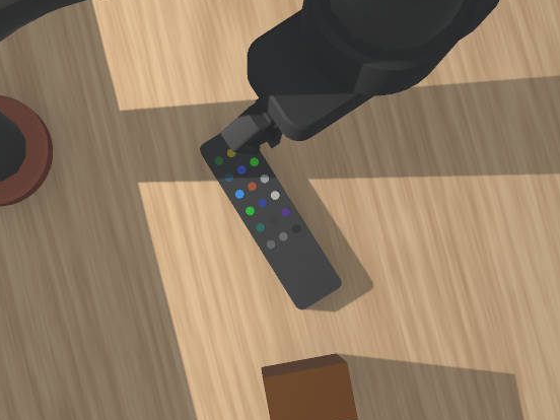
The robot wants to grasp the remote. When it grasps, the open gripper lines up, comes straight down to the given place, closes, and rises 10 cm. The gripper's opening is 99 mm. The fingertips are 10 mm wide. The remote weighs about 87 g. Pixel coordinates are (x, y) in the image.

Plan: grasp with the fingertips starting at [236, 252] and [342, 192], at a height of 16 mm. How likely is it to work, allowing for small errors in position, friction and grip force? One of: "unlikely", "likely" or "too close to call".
too close to call
